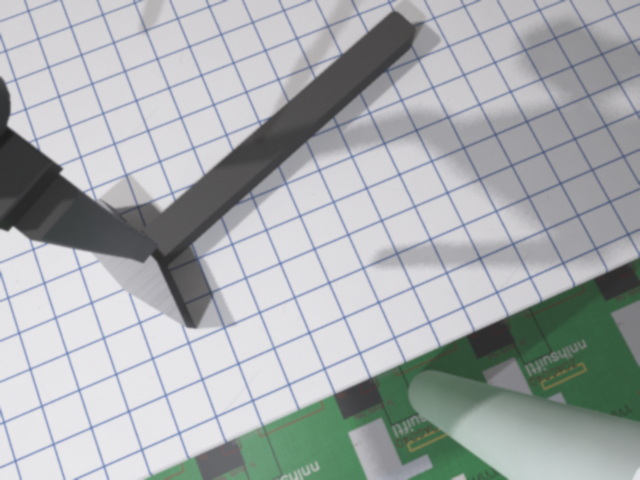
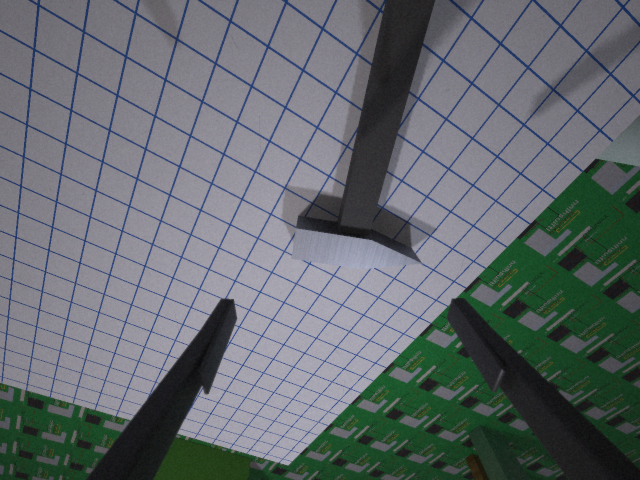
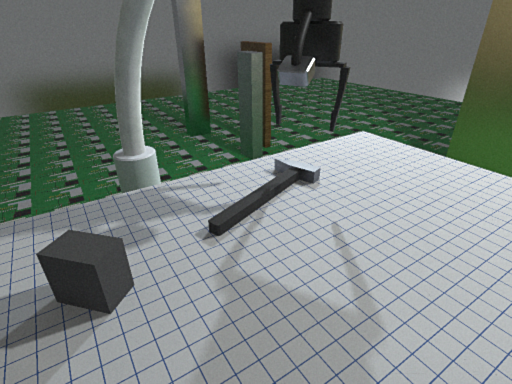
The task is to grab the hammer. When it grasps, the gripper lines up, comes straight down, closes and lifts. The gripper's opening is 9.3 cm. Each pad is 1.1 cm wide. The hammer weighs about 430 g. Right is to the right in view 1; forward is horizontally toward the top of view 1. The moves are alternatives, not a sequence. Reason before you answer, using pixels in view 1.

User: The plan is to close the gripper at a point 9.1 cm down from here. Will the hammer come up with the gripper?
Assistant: Open fingertips: [79, 187] and [191, 272]
Their height above the table: 1.5 cm
Way in: clear.
The fingers overlap it by 1.0 cm from their tips.
Width at the pads: 5.5 cm
Once gripped, the pads press on it about 10° from head-on.
Weight: about 430 g
Center of mass: [152, 242], 1.5 cm horizontally from the middle of where it's gripped
The pads can hold that.
Answer: Yes.

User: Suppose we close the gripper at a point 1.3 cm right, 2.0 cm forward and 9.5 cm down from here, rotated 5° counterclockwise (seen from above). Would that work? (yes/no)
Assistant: Open fingertips: [100, 164] and [217, 237]
Their height above the table: 1.1 cm
Way in: clear.
The fingers overlap it by 0.8 cm from their tips.
Width at the pads: 2.3 cm
Once gripped, the pads press on it about 5° from head-on.
Weight: about 430 g
Center of mass: [152, 242], 2.6 cm horizontally from the middle of where it's gripped
The pads can hold that.
Answer: yes

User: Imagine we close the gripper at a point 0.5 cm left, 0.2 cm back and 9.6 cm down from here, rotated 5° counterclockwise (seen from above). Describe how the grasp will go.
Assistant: Open fingertips: [70, 196] and [188, 271]
Their height above the table: 1.0 cm
Way in: clear.
The fingers overlap it by 1.5 cm from their tips.
Width at the pads: 5.7 cm
Once gripped, the pads press on it about 15° from head-on.
Weight: about 430 g
Center of mass: [152, 242], 1.2 cm horizontally from the middle of where it's gripped
The pads can hold that.
Answer: It's held firmly, and lifts cleanly.

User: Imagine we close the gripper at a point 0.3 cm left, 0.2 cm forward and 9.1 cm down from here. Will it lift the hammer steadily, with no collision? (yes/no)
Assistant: Open fingertips: [75, 185] and [186, 270]
Their height above the table: 1.5 cm
Way in: clear.
The fingers overlap it by 1.0 cm from their tips.
Width at the pads: 5.5 cm
Once gripped, the pads press on it about 10° from head-on.
Weight: about 430 g
Center of mass: [152, 242], 1.5 cm horizontally from the middle of where it's gripped
The pads can hold that.
Answer: yes
